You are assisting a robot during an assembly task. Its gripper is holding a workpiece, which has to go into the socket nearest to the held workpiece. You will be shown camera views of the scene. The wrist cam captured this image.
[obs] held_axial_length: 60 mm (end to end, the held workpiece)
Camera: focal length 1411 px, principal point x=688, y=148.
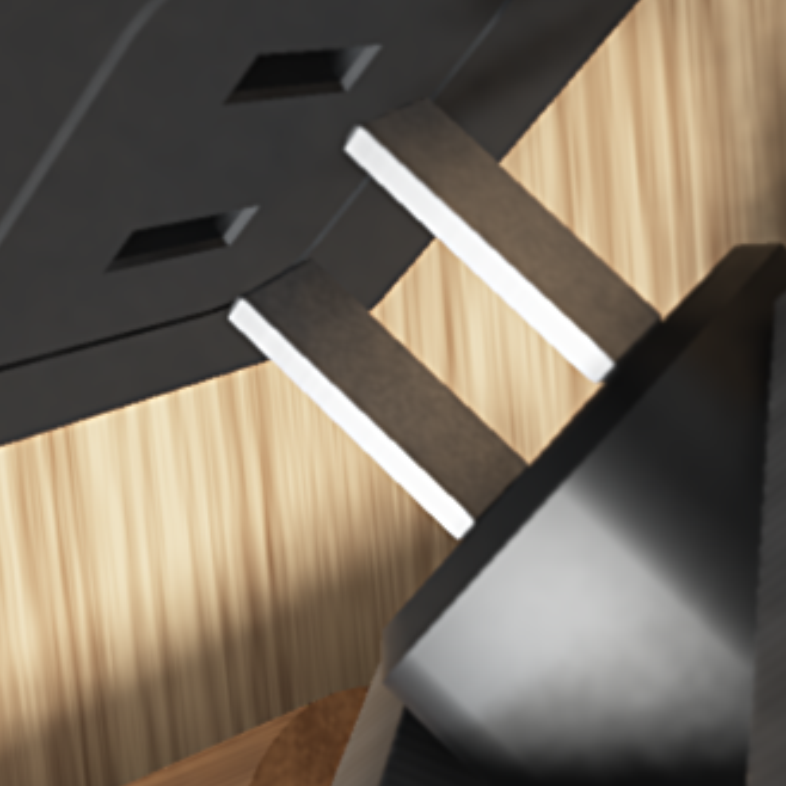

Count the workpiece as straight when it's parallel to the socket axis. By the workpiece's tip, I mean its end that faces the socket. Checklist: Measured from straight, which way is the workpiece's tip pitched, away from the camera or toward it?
The tip is pitched 7° toward the camera.
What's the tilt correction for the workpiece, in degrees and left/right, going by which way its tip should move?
10° right
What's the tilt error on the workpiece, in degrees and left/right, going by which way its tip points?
10° left
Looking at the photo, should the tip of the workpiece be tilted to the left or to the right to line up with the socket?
To the right.
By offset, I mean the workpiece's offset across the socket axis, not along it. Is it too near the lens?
No
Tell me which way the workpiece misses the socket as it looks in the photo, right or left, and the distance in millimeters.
Right, 2.0 millimeters
